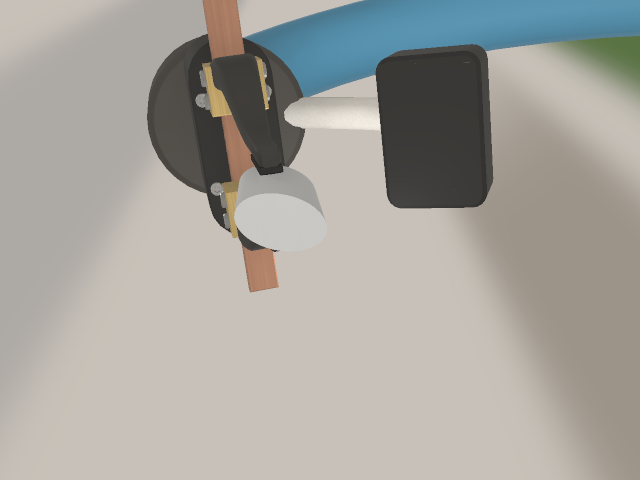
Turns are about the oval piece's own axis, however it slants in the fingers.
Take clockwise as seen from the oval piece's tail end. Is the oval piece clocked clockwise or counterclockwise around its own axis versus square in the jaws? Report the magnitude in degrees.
20.4° counterclockwise
